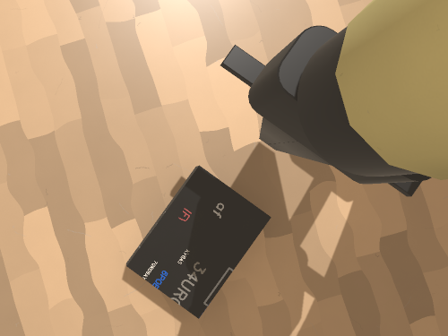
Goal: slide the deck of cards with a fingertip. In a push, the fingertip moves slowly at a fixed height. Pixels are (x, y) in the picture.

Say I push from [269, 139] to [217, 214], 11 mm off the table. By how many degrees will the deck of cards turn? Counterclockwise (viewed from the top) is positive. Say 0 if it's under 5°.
0

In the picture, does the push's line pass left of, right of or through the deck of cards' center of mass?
Through it

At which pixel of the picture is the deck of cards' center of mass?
[197, 240]

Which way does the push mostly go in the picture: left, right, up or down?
down
